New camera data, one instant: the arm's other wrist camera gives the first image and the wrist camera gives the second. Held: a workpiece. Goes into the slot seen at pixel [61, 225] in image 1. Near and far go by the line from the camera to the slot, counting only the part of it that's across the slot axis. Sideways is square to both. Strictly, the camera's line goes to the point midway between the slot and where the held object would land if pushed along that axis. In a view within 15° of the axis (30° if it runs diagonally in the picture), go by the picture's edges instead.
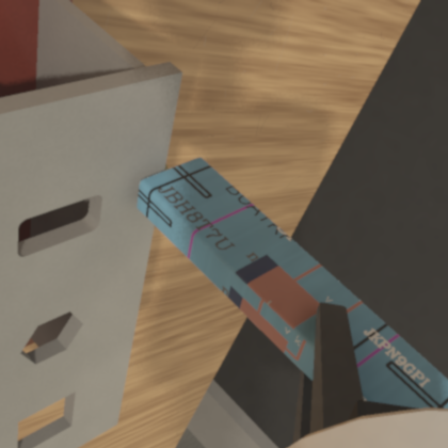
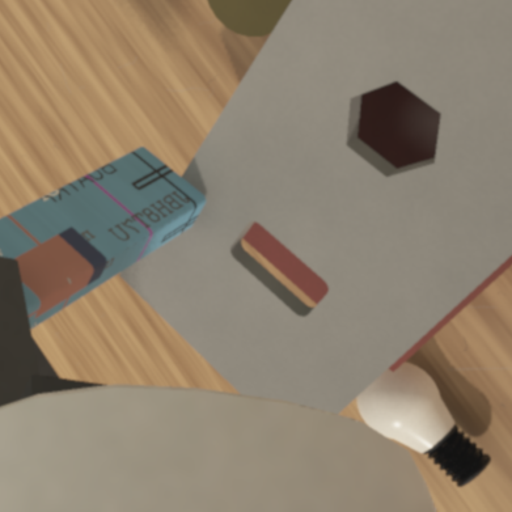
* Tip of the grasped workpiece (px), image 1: x=167, y=180
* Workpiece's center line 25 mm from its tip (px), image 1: x=237, y=246
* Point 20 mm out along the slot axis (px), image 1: x=117, y=285
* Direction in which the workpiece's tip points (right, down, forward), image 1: [-0.70, -0.62, 0.36]
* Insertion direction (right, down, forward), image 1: [-0.70, -0.61, 0.37]
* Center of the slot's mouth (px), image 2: x=277, y=269
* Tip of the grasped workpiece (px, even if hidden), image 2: x=167, y=185
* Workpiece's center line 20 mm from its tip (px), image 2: x=108, y=219
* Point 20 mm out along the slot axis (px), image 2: x=221, y=313
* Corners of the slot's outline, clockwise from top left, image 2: x=252, y=217, x=332, y=287, x=302, y=320, x=227, y=251
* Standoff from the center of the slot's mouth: 0.2 mm
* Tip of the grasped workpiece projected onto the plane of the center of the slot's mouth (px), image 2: x=168, y=185
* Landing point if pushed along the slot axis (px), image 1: x=167, y=179
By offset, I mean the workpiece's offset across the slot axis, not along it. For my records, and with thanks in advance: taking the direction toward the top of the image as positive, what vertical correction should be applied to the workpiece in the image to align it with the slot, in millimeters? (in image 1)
-23.5 mm
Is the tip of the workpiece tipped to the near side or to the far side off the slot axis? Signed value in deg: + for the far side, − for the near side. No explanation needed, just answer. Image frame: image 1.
-0.6
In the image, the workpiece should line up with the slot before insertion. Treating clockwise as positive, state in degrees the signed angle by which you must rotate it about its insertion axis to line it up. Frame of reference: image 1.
+3.3°
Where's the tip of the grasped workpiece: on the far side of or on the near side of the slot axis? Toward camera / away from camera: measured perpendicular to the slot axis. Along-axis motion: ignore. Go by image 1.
Far side
